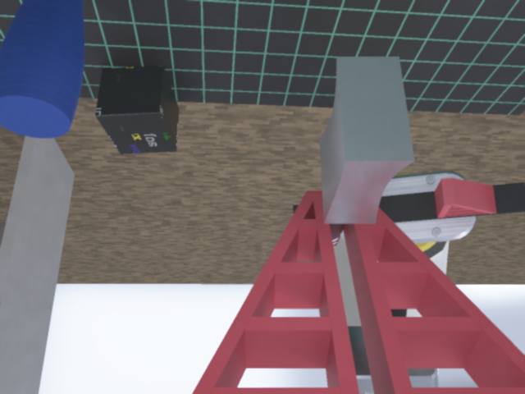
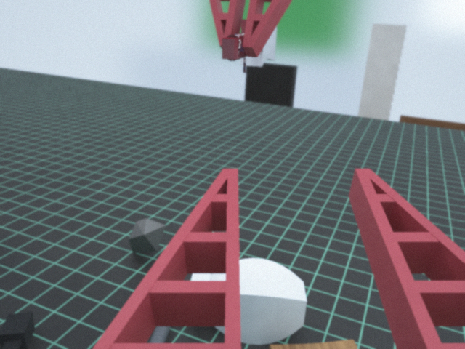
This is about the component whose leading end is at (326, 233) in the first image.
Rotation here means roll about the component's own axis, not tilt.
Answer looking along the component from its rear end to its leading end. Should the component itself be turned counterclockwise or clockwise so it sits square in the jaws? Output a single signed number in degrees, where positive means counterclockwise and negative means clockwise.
0

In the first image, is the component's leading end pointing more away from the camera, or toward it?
Away
